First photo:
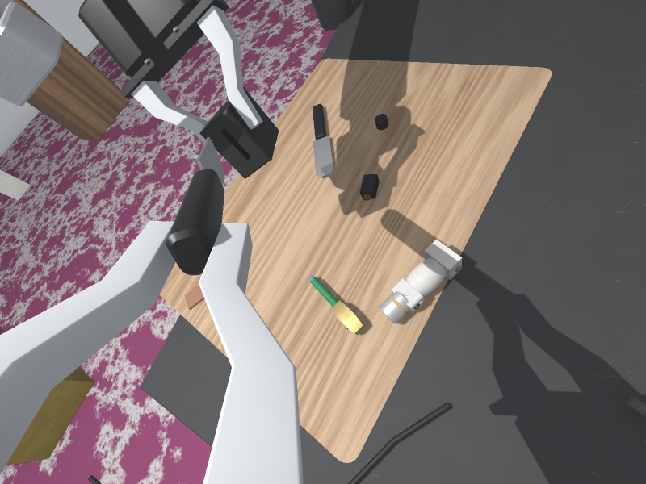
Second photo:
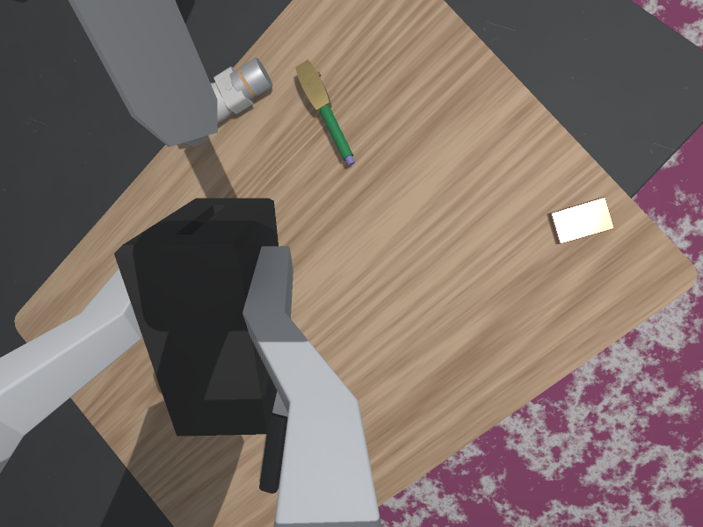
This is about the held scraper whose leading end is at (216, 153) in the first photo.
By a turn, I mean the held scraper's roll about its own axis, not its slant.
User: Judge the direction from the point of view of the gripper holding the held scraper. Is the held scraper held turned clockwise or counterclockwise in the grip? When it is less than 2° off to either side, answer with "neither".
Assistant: counterclockwise
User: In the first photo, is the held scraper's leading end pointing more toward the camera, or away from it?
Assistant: away
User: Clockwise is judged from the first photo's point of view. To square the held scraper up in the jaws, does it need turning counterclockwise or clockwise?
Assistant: clockwise
